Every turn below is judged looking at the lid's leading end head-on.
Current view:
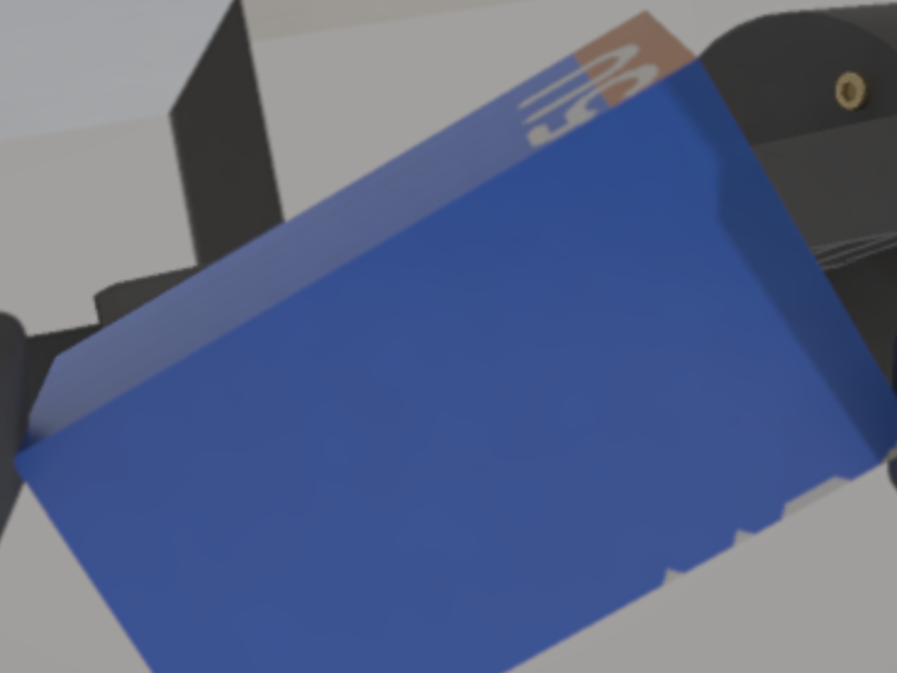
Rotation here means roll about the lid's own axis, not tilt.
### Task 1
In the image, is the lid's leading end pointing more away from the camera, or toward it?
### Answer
away
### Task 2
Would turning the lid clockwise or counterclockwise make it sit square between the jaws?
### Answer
counterclockwise
